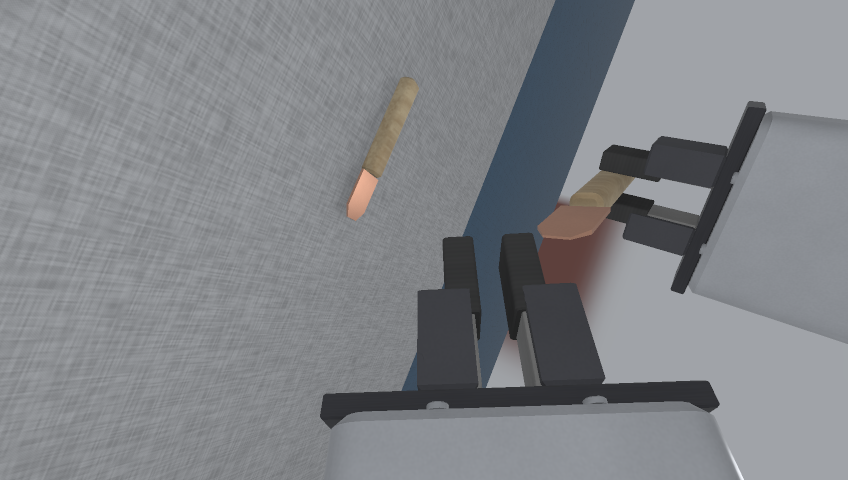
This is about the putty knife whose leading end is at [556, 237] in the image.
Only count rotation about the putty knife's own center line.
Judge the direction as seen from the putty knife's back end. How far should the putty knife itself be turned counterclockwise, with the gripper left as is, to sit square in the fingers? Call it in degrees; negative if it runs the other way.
14.1

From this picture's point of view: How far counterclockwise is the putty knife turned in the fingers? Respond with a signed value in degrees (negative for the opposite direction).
14.1

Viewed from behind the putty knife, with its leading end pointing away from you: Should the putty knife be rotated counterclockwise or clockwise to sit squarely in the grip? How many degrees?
Counterclockwise, 14.1°
